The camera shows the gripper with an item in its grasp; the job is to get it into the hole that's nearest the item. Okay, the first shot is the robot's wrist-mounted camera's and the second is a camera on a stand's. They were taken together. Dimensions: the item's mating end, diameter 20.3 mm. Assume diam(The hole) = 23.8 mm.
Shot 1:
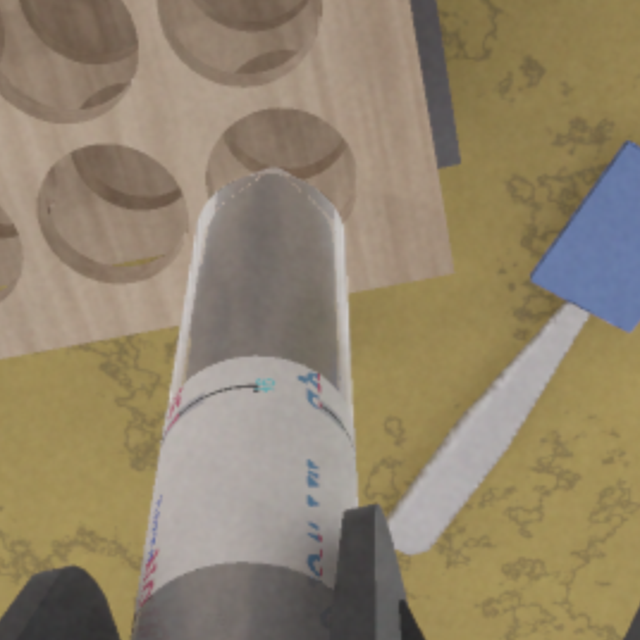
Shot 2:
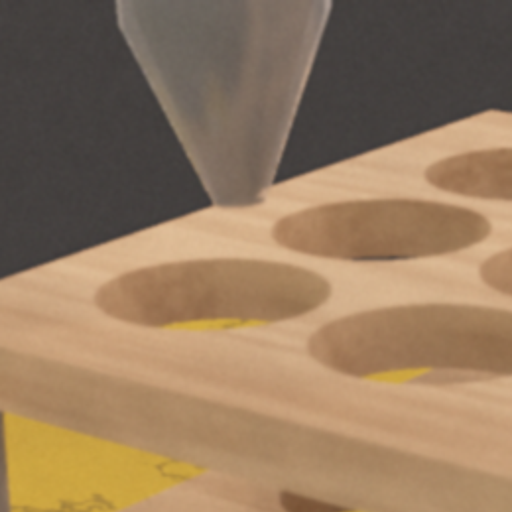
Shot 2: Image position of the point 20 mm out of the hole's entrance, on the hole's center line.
(204, 95)

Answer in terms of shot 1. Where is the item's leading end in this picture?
(273, 183)

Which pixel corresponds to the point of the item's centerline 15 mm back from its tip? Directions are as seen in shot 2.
(227, 48)

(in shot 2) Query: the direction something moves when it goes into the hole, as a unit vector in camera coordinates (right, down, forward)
[0.03, 0.93, 0.36]

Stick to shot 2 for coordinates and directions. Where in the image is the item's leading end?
(240, 201)

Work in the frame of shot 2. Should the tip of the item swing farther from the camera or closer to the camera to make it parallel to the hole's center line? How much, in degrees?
farther, 3°

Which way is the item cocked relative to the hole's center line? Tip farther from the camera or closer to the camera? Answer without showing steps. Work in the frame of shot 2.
closer

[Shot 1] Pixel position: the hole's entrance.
(282, 182)

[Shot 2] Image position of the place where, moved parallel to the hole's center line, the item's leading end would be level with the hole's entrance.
(243, 298)

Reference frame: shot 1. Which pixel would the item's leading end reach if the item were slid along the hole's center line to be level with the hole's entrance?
(275, 159)

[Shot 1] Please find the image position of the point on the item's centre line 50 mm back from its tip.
(263, 373)

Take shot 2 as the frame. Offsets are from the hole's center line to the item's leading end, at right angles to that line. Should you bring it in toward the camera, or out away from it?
Out away from it

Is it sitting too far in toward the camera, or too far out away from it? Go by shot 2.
Too far in toward the camera

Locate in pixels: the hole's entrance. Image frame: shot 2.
(212, 292)

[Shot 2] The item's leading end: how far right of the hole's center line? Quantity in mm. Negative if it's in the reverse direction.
3.0

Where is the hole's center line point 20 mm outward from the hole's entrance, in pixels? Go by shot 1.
(278, 234)

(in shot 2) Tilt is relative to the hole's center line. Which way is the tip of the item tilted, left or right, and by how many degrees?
Right, 3 degrees

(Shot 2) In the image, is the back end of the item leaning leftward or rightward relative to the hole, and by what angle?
Leftward, 3°

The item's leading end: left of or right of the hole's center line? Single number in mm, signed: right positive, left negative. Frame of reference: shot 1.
-1.3

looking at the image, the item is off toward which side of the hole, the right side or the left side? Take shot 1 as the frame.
the left side

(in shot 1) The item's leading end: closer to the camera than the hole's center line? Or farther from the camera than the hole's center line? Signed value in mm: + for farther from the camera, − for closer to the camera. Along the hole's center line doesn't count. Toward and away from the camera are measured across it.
-3.6
